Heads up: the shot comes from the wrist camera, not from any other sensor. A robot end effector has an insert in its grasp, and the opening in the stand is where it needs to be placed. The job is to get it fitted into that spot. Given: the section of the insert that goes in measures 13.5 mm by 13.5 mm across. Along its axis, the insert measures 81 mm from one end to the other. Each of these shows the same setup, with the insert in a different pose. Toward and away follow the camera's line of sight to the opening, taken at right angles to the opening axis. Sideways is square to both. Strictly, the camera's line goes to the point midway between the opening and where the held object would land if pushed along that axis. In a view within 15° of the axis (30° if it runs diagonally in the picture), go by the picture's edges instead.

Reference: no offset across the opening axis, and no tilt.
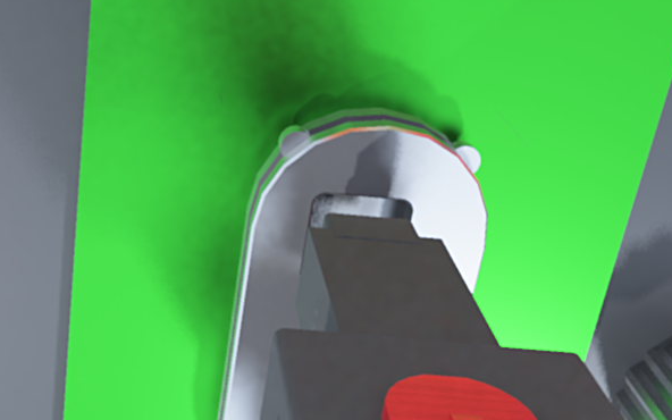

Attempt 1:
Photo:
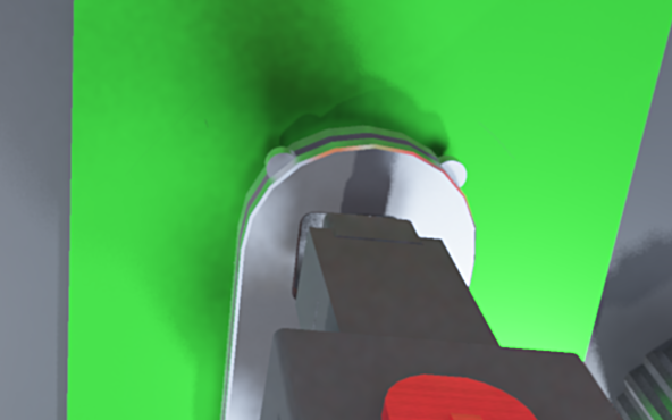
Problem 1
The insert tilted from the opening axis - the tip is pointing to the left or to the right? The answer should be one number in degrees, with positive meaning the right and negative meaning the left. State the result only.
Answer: 0

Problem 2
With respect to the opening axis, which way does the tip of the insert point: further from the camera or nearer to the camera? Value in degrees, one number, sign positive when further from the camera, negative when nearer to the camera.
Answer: 0
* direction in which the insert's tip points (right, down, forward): [0.00, -0.45, 0.89]

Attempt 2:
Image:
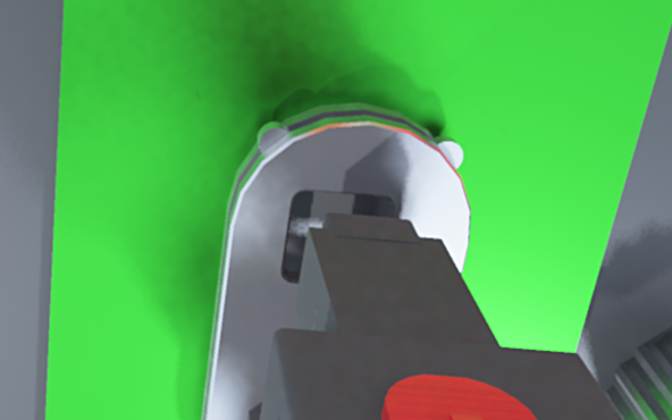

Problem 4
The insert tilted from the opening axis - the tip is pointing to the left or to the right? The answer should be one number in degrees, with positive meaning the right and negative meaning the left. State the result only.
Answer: 0

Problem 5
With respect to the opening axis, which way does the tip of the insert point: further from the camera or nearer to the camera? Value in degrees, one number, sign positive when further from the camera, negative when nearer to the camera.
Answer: 0
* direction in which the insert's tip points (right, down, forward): [0.00, -0.45, 0.89]

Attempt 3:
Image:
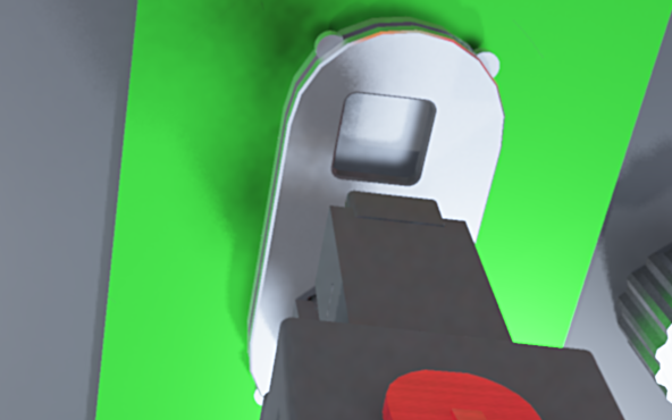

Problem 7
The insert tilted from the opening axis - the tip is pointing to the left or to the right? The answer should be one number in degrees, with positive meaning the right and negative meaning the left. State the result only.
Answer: 4

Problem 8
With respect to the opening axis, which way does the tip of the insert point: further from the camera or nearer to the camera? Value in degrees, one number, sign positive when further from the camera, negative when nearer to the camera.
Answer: -1
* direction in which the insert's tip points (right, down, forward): [0.06, -0.51, 0.86]

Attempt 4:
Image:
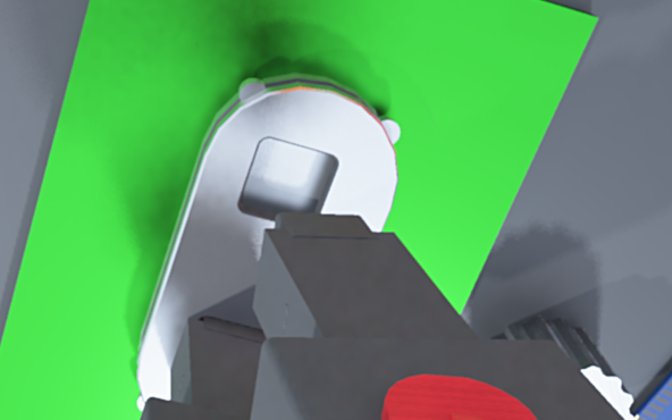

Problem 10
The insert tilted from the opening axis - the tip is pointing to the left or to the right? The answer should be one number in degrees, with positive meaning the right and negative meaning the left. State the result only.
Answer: -8

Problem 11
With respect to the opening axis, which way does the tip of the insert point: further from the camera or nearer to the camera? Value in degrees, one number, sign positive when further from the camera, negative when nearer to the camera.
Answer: -3
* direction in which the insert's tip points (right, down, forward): [-0.14, -0.46, 0.88]

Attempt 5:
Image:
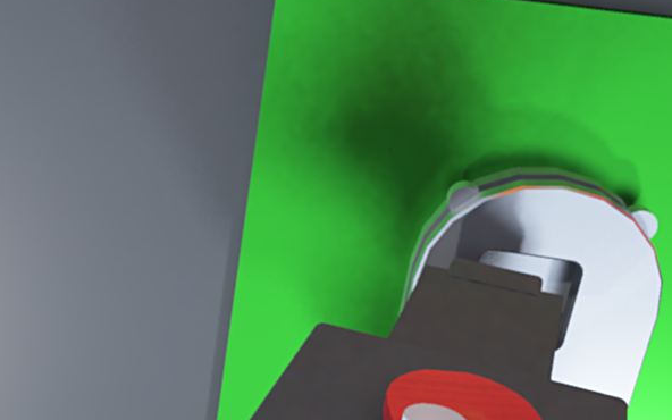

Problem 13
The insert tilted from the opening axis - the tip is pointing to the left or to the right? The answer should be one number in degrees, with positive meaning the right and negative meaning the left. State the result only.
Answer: 11

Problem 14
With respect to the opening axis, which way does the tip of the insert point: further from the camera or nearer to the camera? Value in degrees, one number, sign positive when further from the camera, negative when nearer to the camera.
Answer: 9
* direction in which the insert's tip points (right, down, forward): [0.37, -0.32, 0.87]

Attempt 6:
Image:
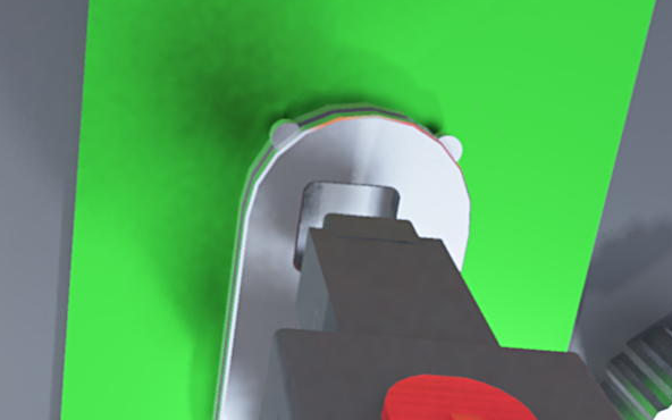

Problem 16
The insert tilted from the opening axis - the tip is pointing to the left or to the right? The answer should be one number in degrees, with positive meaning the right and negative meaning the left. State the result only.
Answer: 4

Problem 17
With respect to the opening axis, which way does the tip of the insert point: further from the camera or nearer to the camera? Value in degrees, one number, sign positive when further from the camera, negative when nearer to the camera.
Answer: -3
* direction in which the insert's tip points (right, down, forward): [0.00, -0.45, 0.89]
